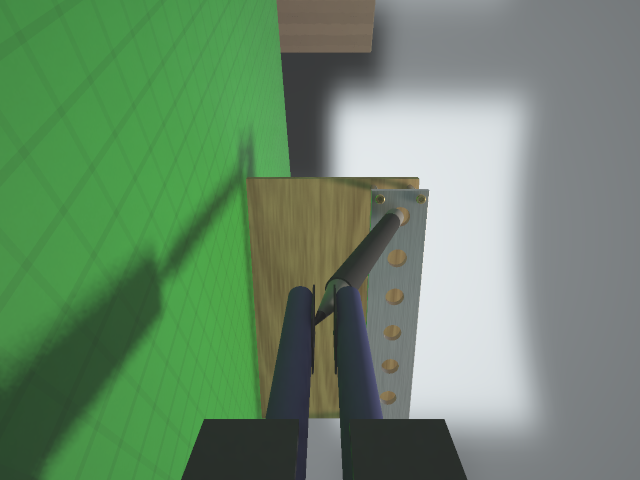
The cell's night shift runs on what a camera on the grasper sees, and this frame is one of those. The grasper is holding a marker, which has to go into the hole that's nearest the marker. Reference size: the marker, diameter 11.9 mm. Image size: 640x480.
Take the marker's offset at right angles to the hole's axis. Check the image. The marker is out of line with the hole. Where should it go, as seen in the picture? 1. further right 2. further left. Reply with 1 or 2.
1
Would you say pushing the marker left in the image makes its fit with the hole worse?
Yes
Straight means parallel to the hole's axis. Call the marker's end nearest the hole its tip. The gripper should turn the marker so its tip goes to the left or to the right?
So the tip goes to the left.
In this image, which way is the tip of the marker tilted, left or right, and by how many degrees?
Right, 21 degrees
